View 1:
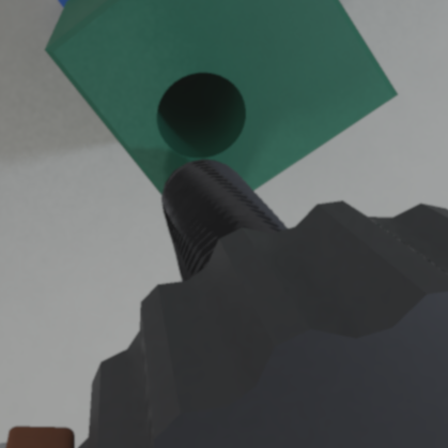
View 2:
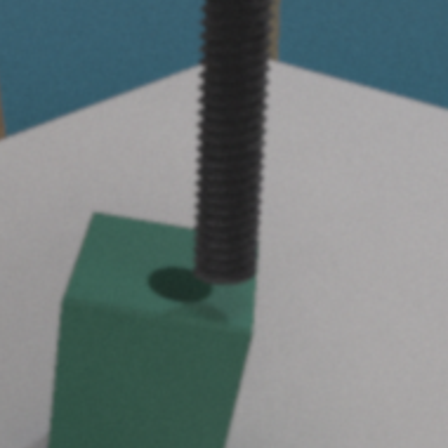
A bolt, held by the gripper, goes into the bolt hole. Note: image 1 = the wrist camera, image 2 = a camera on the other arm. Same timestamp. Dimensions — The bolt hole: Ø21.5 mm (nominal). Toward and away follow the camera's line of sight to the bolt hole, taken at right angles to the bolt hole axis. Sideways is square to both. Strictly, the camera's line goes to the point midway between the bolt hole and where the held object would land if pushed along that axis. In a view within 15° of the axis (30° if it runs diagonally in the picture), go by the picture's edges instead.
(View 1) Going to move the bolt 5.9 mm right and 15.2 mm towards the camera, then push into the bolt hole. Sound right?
No. Swing the bolt's rear end 4 degrees left and 10 degrees away from the camera, pivoting on its leading end. Then make that move, and push it straight in.
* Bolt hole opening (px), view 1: [201, 116]
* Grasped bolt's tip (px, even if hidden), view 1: [203, 199]
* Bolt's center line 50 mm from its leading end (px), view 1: [243, 272]
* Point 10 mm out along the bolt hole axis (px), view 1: [206, 129]
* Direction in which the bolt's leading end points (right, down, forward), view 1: [0.00, -0.20, 0.98]
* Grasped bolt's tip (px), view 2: [224, 273]
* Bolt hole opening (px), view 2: [180, 284]
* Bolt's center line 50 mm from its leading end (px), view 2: [232, 104]
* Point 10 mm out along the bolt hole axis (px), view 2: [184, 256]
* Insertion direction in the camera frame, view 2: [-0.10, 0.75, 0.65]
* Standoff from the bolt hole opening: 12.4 mm
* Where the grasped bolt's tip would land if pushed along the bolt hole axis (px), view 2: [217, 307]
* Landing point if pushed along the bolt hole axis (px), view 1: [197, 179]

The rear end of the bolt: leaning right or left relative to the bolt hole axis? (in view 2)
Left
